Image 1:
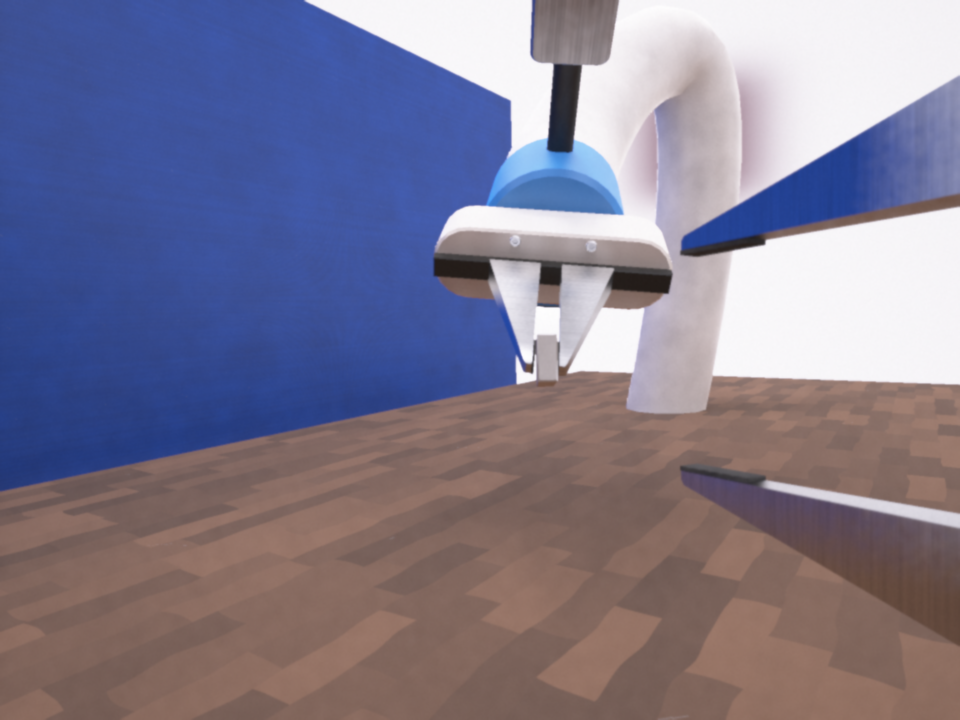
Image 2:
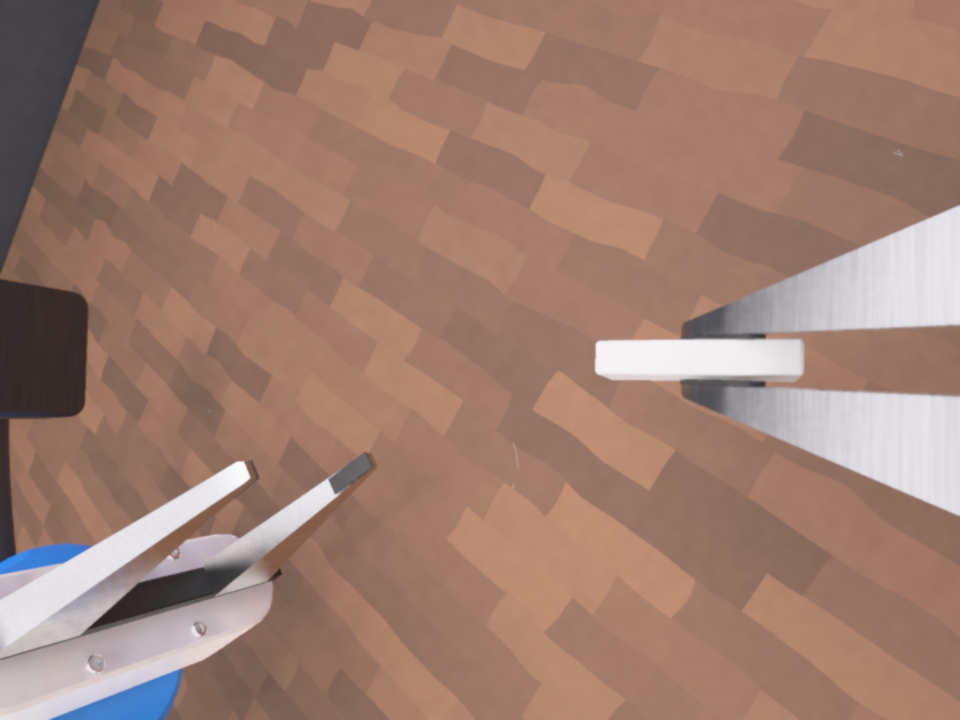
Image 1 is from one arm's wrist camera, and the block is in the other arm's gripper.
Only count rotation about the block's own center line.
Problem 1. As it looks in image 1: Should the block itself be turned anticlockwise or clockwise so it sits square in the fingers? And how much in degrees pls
Clockwise, 6°

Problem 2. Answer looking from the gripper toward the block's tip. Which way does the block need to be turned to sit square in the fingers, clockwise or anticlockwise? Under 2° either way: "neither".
Anticlockwise

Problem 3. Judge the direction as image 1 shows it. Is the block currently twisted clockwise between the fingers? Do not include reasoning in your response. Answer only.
No

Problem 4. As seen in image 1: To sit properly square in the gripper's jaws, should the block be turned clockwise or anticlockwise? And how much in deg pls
Clockwise, 6°
